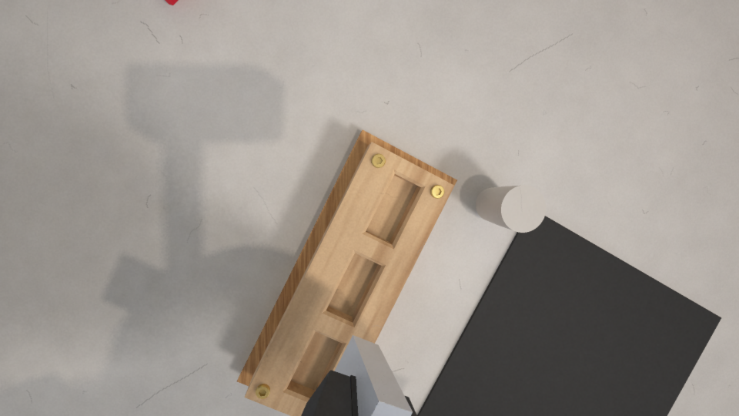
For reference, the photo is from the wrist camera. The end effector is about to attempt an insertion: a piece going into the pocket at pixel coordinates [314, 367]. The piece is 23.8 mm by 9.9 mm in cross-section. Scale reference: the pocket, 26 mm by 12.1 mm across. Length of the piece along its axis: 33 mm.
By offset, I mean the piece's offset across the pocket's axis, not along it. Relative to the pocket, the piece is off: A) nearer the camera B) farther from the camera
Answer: A
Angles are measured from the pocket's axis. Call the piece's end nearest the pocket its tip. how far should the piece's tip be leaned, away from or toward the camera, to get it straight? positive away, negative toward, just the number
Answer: +4°
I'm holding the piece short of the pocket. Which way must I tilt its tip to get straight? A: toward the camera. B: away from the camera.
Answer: B
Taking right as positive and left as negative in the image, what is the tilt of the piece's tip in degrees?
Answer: -7°
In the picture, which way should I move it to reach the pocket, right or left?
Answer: left
